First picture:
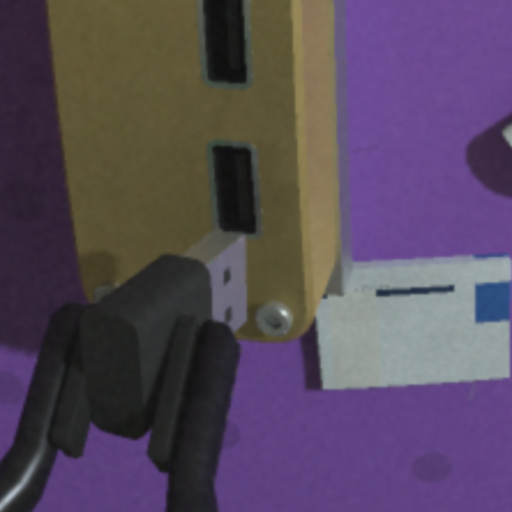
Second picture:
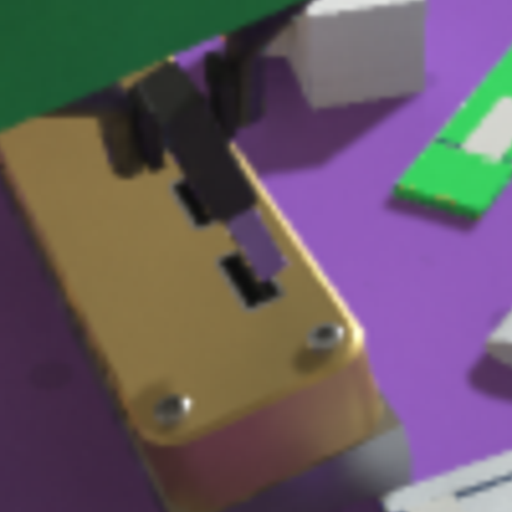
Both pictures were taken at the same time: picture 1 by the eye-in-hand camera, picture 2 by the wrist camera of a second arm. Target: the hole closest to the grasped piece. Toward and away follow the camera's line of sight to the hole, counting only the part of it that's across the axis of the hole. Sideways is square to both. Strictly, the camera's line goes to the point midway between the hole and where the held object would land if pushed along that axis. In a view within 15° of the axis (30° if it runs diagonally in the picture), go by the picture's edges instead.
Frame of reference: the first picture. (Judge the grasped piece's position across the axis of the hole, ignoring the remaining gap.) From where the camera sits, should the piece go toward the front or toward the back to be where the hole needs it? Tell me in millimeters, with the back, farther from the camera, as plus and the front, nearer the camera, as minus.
-6 mm

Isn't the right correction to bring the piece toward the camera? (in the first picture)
Yes

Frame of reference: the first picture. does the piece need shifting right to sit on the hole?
no

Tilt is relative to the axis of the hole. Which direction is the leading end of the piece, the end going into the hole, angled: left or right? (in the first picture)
right

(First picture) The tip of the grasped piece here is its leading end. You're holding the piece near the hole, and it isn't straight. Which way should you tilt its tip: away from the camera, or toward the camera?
toward

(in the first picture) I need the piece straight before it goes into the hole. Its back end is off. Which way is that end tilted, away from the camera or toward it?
Toward the camera.
